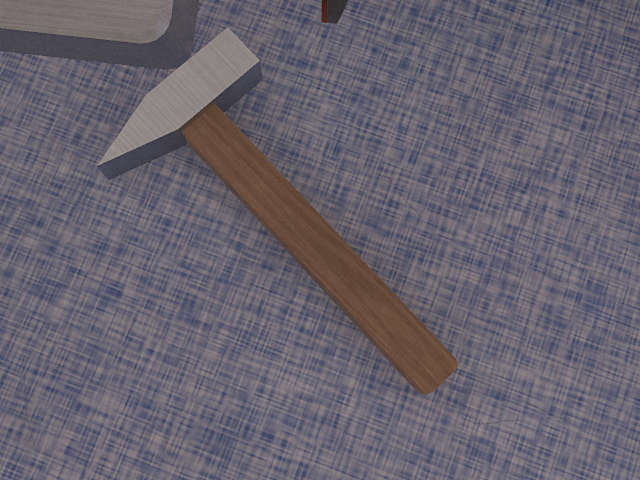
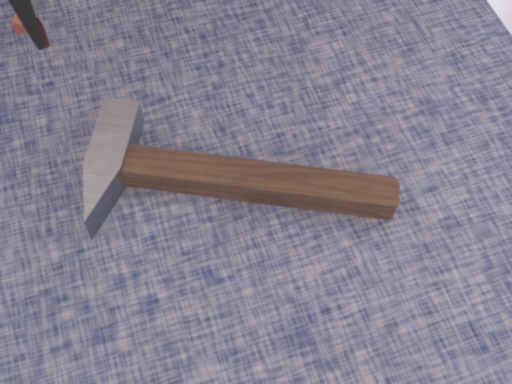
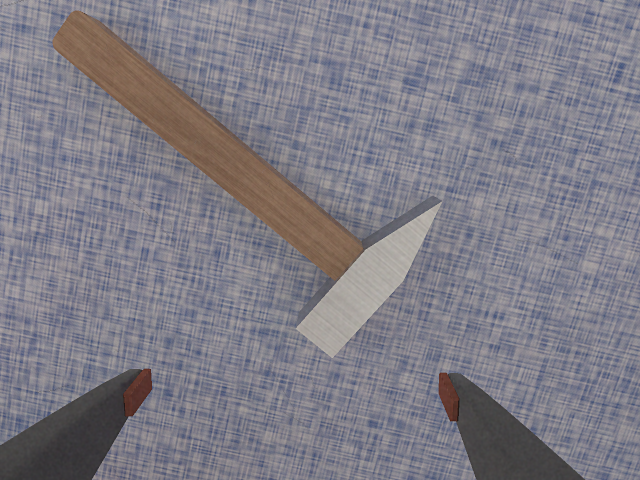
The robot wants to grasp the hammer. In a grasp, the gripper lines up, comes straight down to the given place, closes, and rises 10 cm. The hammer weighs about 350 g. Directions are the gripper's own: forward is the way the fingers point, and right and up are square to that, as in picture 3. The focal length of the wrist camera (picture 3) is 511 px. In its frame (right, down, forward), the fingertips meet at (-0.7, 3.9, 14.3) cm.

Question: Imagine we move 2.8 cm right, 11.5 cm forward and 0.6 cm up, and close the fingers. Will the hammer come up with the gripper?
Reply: Yes.
